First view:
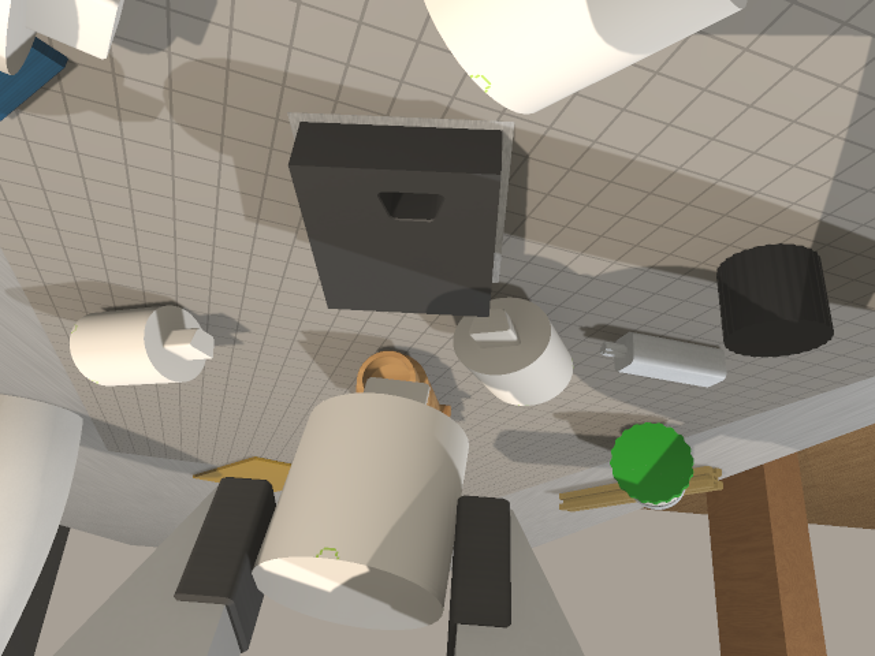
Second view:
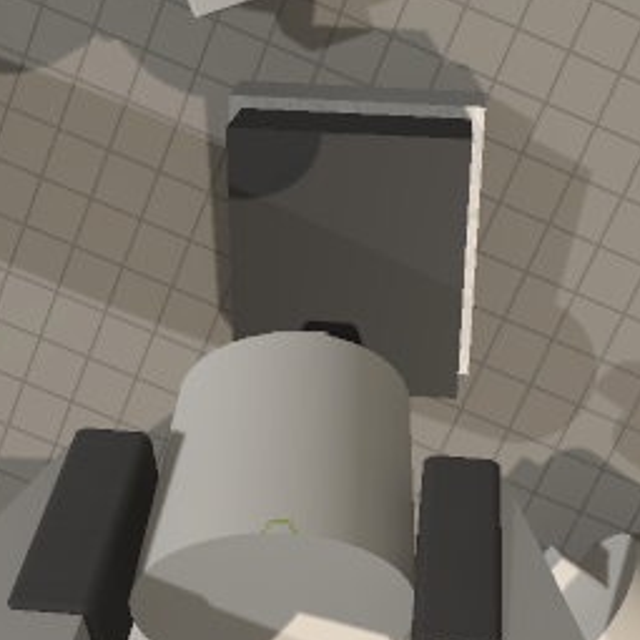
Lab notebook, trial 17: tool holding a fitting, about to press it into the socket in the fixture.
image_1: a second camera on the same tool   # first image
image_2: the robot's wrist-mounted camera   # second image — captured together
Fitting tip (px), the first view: (399, 391)
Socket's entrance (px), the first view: (411, 207)
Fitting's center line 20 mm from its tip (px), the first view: (372, 496)
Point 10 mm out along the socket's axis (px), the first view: (405, 252)
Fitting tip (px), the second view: (300, 350)
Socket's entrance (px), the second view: (329, 342)
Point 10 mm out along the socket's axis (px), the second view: (320, 376)
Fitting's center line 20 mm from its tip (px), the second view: (287, 480)
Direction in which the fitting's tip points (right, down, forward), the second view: [-0.03, -0.54, 0.84]
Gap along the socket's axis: 28 mm
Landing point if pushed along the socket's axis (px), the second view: (330, 255)
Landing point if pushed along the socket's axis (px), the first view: (415, 259)
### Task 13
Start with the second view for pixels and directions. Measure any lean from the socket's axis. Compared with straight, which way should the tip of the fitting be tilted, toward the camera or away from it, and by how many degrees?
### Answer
Away from the camera, 11°
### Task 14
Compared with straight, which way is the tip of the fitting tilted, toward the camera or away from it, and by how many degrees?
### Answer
Toward the camera, 11°
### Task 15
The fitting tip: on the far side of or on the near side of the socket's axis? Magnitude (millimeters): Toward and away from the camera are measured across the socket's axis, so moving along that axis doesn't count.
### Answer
14 mm to the near side
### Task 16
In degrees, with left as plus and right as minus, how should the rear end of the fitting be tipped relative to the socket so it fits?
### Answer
+8°
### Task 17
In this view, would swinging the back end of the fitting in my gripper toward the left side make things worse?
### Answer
No
